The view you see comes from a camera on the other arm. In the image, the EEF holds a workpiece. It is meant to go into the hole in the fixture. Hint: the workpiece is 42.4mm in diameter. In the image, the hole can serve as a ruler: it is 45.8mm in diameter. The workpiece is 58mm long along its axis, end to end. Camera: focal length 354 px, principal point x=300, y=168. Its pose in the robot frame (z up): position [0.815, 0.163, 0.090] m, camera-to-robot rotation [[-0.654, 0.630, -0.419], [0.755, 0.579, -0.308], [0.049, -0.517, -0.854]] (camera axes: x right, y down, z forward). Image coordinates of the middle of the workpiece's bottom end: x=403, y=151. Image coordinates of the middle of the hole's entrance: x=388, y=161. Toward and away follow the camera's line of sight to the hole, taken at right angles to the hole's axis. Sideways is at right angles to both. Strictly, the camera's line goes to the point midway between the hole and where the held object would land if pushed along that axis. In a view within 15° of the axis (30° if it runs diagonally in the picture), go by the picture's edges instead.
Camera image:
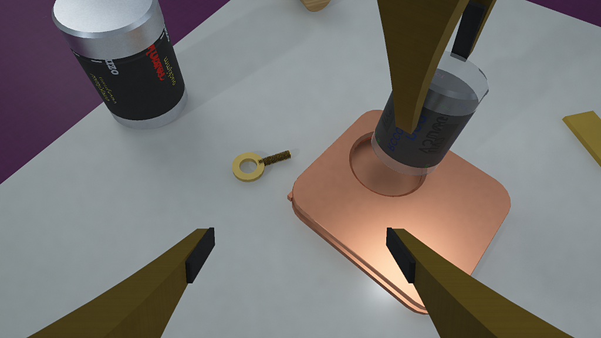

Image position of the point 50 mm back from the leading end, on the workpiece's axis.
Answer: x=441, y=82
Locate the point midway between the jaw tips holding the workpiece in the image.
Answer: x=434, y=89
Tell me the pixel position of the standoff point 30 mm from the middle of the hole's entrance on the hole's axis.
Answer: x=401, y=133
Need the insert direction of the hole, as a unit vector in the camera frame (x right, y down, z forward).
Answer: [-0.05, 0.52, 0.85]
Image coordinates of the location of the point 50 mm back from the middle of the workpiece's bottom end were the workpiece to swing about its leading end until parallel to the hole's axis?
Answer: x=434, y=94
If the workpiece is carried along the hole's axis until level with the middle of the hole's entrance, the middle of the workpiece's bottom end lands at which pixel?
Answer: x=398, y=160
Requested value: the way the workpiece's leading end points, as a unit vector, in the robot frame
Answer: [0.22, 0.03, -0.98]
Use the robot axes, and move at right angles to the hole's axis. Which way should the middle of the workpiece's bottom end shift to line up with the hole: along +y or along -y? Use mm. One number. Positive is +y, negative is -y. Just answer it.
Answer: -4.6
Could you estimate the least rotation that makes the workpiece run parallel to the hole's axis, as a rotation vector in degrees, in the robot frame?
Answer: [-2, 13, 0]
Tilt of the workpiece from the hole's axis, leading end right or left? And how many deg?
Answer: Left, 1°
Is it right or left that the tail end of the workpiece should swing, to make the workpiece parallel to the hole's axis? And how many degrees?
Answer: Left, 1°
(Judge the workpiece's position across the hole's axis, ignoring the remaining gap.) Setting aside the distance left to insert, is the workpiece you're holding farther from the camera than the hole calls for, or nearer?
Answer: Farther
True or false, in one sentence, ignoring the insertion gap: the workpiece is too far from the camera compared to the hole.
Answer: True, it is too far from the camera.
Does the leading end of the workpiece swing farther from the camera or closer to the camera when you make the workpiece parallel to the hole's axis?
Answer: Farther
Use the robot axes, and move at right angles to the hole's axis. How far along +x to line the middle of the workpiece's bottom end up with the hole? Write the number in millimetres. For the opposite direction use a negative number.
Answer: 5.2
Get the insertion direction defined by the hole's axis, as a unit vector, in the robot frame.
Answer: [0.00, 0.00, -1.00]
